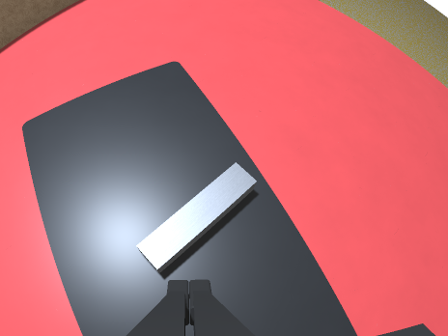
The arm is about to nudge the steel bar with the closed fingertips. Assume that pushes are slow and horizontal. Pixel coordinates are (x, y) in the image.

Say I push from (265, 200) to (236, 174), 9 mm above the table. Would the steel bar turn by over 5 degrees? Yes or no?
Yes
